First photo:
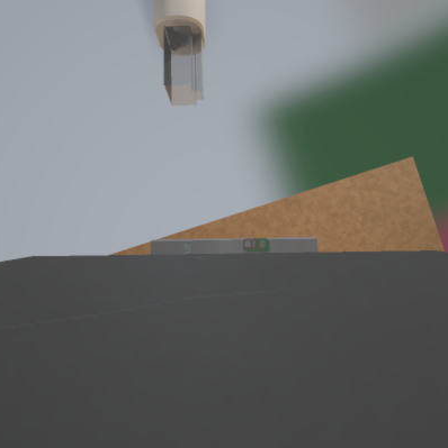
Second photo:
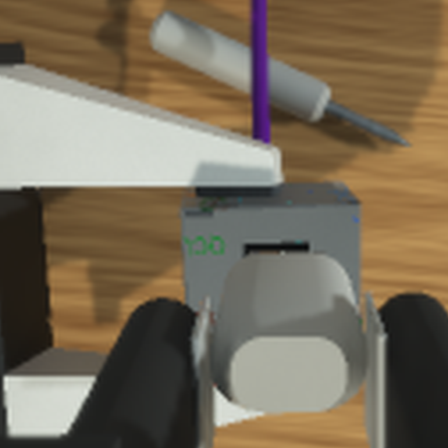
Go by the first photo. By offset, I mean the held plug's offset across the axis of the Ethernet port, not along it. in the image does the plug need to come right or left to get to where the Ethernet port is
right
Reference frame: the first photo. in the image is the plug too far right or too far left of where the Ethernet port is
too far left
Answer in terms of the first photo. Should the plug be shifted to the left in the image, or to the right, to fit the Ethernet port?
It should be shifted to the right.
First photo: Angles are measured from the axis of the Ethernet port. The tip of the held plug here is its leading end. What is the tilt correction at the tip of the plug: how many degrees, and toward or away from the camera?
3° toward the camera
